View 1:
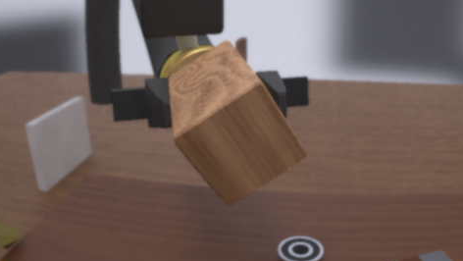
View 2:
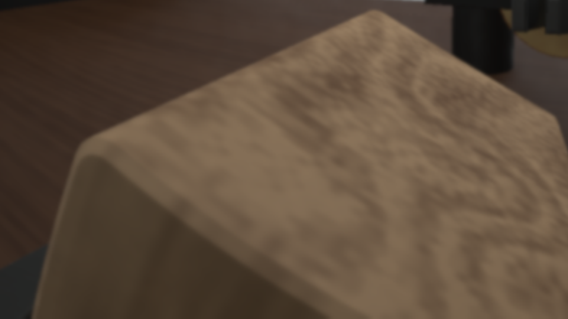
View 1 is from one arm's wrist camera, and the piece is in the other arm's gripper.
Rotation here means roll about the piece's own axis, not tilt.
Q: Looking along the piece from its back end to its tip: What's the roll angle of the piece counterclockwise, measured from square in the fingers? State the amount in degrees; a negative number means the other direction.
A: -31.4
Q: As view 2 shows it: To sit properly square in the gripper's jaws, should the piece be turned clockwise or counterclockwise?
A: Counterclockwise
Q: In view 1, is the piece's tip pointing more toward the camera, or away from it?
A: Toward
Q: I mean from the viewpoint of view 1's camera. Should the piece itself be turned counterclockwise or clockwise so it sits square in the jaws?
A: Clockwise
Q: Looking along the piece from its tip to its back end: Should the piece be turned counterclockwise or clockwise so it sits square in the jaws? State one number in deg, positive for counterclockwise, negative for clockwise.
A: -31.4
